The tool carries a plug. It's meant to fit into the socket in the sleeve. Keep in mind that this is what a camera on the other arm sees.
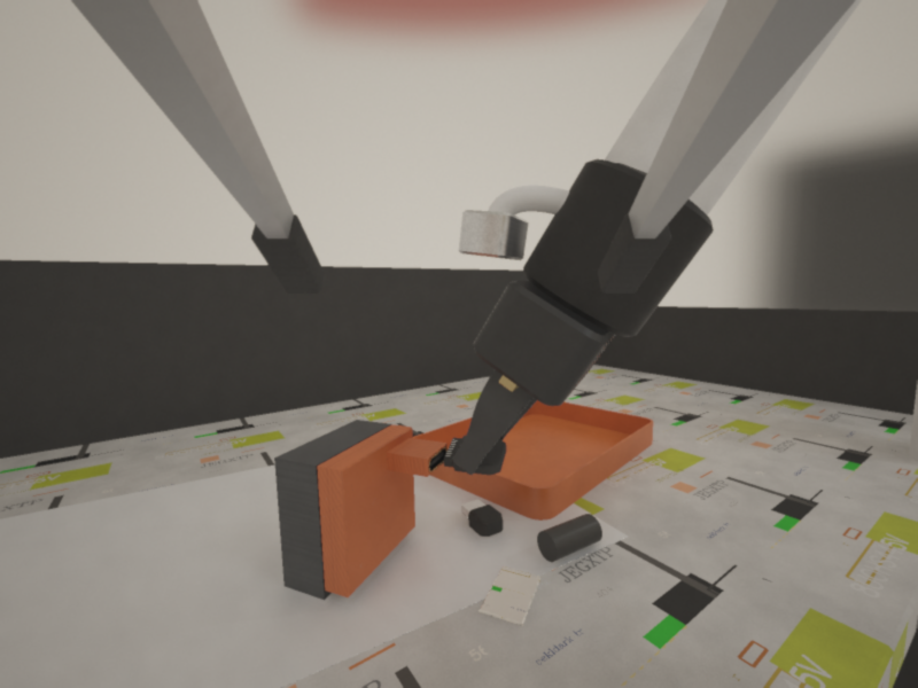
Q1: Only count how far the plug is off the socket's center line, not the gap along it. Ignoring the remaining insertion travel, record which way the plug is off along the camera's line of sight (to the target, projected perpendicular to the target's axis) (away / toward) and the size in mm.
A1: Away, 13 mm
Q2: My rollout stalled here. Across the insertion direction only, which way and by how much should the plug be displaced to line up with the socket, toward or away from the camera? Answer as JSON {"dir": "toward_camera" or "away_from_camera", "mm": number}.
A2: {"dir": "toward_camera", "mm": 13}
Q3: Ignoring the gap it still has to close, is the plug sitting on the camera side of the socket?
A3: No
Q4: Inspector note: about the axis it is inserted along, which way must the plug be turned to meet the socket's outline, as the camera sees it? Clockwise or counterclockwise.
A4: clockwise
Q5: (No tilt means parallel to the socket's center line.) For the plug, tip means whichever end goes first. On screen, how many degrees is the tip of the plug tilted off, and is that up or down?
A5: 2°, down
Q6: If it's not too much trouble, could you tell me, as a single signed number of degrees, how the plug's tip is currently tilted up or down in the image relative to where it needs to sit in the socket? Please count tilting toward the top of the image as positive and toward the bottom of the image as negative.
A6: -2°
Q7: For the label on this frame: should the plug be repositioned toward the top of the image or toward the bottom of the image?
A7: Bottom
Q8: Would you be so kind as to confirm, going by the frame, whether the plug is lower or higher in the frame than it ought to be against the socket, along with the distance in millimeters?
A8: Higher, 6 mm
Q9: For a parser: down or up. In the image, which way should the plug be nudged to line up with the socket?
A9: down
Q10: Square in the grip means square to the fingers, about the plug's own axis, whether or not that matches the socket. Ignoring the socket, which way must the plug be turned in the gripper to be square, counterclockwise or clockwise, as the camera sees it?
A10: It must be turned clockwise in the gripper.
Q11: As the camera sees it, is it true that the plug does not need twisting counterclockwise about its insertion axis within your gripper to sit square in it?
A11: Yes
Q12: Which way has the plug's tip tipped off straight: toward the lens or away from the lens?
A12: Toward the lens, by 3°.
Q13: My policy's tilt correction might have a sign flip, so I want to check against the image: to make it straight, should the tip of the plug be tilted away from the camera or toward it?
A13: The tip should be tilted away from the camera.
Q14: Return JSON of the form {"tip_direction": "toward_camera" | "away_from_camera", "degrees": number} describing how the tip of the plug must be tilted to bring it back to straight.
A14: {"tip_direction": "away_from_camera", "degrees": 3}
